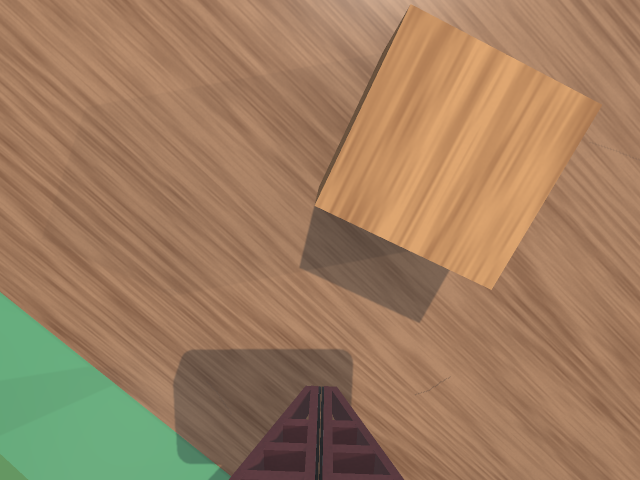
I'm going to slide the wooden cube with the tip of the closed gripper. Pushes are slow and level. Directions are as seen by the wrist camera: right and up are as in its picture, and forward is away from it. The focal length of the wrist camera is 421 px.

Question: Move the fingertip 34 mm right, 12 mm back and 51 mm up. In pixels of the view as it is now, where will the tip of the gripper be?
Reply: (452, 214)

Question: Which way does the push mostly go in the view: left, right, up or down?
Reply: up

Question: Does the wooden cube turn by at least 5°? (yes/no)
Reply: yes
